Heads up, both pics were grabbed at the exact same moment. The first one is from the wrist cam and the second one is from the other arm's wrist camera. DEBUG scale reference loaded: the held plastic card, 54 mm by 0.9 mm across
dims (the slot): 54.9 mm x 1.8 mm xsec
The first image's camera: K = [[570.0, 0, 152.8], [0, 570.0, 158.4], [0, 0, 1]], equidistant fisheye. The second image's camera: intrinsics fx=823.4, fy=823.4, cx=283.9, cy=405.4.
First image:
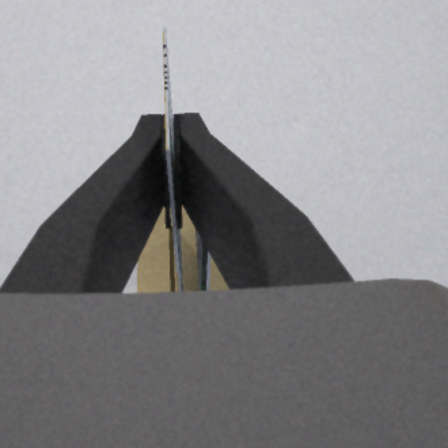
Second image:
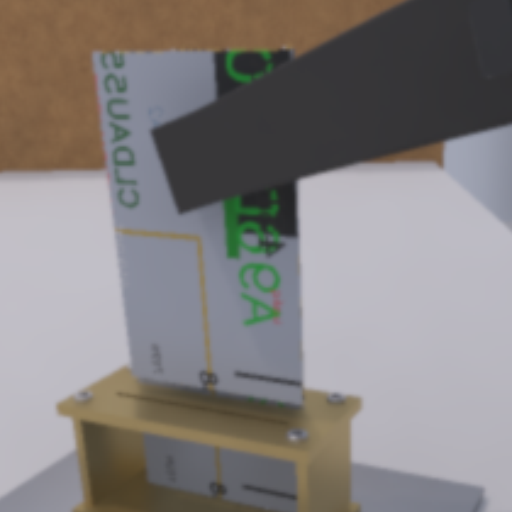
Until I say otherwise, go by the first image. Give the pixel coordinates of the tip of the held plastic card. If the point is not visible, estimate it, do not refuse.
(181, 282)
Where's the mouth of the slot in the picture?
(172, 282)
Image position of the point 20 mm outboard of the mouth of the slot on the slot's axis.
(171, 247)
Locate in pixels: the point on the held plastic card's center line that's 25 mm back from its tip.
(178, 237)
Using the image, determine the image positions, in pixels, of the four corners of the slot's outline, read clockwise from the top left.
(168, 227), (173, 226), (176, 345), (171, 346)
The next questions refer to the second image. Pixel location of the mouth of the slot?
(197, 407)
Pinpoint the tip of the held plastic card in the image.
(214, 389)
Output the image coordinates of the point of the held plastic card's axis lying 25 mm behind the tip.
(207, 303)
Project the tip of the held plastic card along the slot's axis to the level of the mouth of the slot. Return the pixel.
(215, 405)
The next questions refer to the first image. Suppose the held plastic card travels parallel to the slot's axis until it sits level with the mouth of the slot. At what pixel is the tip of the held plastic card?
(181, 290)
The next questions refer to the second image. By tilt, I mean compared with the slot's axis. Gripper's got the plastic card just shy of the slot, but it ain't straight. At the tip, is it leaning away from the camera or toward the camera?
Away
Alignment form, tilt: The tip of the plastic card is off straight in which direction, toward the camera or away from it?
The tip is off straight by 2° away from the camera.
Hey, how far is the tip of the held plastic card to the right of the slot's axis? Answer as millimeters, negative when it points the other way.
4.9
